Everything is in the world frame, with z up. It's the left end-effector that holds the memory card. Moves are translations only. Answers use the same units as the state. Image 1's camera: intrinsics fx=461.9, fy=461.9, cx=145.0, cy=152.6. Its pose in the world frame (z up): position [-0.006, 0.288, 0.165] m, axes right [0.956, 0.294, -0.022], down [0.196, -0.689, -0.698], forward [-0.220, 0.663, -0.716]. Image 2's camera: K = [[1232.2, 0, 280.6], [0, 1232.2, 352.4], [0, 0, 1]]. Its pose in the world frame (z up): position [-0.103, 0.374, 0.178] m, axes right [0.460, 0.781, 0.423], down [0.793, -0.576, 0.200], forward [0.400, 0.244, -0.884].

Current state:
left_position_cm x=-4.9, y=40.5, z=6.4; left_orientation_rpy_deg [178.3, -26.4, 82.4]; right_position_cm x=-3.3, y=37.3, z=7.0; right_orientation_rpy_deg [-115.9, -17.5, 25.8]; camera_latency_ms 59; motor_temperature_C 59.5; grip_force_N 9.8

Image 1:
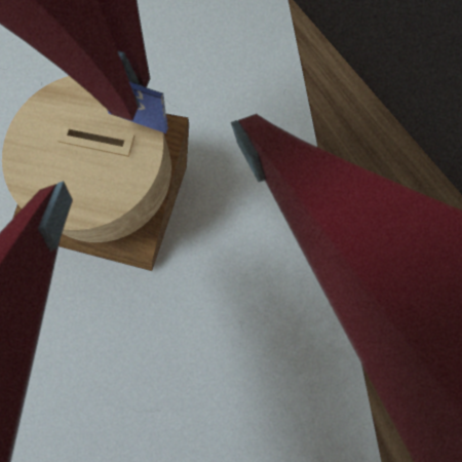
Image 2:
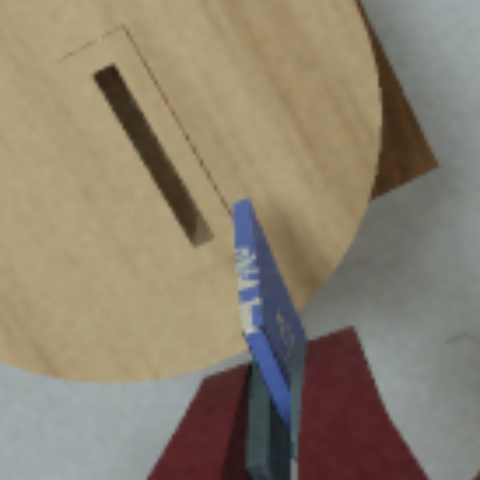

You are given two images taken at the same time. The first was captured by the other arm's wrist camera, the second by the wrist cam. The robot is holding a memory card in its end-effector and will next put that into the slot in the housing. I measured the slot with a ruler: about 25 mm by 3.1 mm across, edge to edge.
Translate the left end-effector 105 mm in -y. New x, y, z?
x=-4.9, y=30.0, z=6.4
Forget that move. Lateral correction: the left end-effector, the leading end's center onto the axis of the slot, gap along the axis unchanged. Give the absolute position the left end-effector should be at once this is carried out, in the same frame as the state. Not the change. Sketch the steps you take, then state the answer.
Now at x=-4.9, y=40.5, z=6.4
Move by x=-1.8, y=-0.6, z=-0.3
x: -4.9 - 1.8 = -6.7
y: 40.5 - 0.6 = 39.9
z: 6.4 - 0.3 = 6.1
Answer: x=-6.7, y=39.9, z=6.1
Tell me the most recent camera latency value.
59 ms
